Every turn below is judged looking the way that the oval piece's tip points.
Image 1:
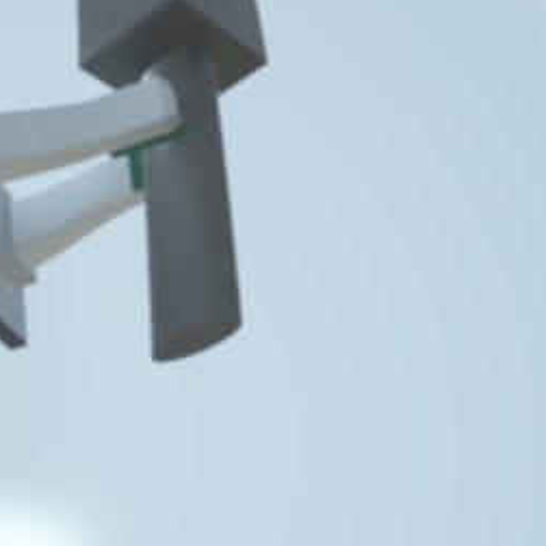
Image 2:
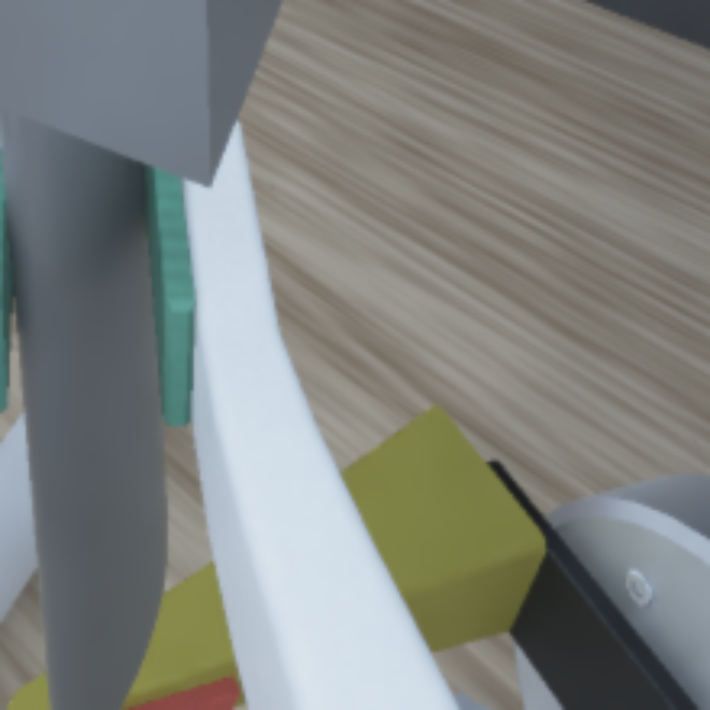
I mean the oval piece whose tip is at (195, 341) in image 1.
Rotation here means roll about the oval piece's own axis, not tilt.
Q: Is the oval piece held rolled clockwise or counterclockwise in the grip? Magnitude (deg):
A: clockwise, 25°
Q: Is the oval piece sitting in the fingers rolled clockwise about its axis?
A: yes
